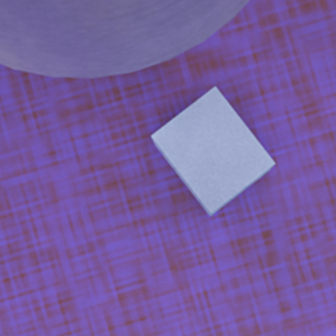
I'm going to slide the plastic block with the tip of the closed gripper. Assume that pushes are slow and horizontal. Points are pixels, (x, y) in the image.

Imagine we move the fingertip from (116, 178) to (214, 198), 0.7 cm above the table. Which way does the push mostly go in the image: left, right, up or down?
right

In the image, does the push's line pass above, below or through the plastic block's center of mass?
Below it

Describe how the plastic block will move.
It slides, and turns counterclockwise by about 25° (seen from above).
